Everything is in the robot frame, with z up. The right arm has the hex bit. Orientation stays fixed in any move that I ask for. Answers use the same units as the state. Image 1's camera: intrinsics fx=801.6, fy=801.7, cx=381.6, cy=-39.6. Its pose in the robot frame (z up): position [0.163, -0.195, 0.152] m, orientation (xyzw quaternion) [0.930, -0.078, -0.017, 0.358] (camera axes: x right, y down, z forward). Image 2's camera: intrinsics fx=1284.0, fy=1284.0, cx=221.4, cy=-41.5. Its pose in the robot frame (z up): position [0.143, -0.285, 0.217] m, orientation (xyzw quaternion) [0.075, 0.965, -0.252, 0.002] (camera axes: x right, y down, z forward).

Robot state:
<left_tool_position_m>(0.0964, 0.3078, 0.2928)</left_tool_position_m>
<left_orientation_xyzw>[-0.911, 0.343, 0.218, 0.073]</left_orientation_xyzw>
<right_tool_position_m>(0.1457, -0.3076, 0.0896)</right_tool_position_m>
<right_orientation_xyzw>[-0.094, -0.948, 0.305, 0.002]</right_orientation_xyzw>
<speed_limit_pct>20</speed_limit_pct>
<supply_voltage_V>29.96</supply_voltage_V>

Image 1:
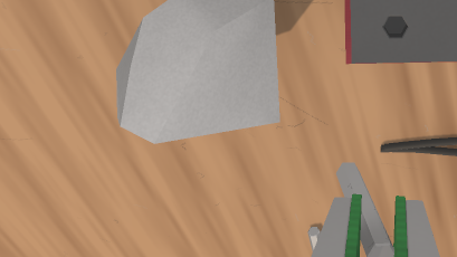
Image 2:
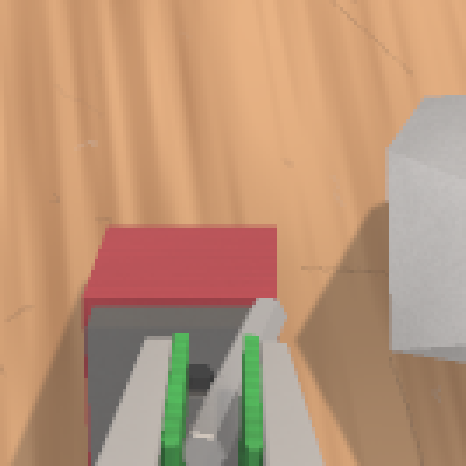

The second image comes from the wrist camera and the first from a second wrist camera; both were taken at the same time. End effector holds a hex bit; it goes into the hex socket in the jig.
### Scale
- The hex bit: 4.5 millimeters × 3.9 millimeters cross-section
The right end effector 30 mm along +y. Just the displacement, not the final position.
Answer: (0.0000, 0.0300, 0.0000)

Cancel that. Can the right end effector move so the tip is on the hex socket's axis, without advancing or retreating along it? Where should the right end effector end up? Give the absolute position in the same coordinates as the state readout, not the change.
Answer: (0.1585, -0.2916, 0.0757)
